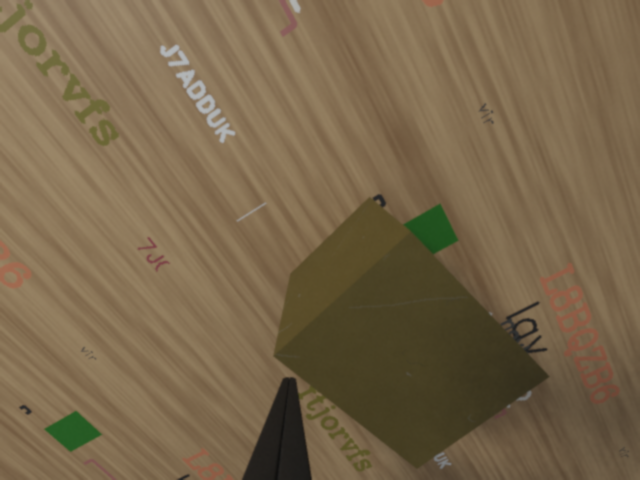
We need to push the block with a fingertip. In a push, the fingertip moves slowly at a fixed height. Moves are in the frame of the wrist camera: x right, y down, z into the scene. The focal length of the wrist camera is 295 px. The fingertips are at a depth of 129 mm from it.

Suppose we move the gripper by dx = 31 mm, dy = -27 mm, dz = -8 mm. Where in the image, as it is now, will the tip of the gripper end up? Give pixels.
(361, 324)

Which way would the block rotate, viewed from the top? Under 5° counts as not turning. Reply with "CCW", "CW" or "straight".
straight
